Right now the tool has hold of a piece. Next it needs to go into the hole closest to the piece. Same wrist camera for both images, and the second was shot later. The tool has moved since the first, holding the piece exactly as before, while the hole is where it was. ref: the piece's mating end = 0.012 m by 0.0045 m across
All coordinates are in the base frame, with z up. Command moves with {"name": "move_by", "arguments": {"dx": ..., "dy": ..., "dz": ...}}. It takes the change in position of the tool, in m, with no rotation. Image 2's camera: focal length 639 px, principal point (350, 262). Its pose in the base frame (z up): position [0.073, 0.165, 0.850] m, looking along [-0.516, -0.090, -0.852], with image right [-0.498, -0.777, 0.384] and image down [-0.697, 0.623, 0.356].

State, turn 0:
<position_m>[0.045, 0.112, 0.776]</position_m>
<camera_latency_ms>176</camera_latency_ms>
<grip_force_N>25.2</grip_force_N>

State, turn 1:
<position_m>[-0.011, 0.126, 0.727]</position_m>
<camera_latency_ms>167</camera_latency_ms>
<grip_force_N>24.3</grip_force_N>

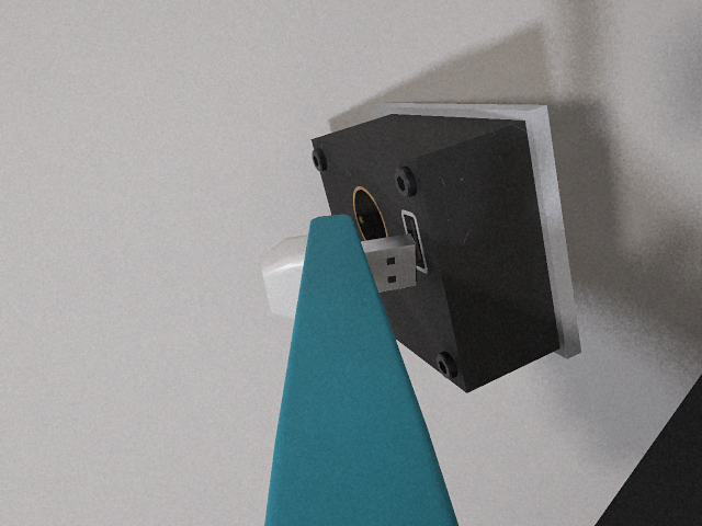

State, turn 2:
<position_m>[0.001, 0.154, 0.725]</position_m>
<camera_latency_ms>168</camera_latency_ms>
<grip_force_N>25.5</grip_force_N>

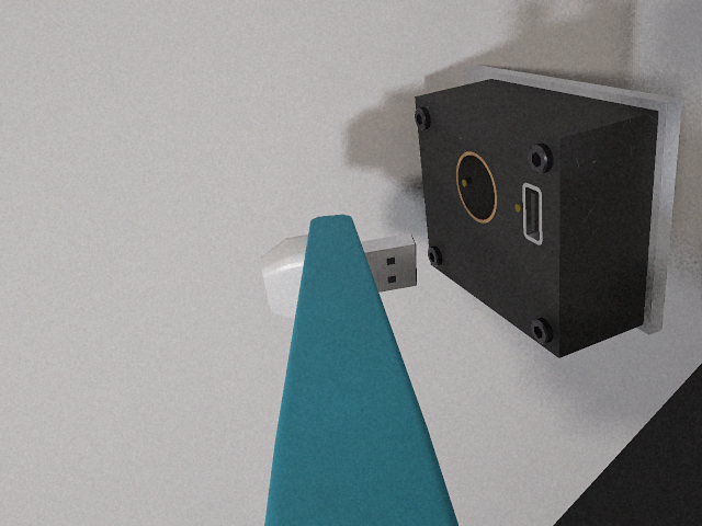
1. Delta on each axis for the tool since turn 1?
[0.012, 0.028, -0.002]
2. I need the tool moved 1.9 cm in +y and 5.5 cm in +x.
{"name": "move_by", "arguments": {"dx": 0.055, "dy": 0.019, "dz": 0.000}}
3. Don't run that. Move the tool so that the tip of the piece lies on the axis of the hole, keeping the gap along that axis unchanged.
{"name": "move_by", "arguments": {"dx": 0.002, "dy": -0.001, "dz": -0.001}}
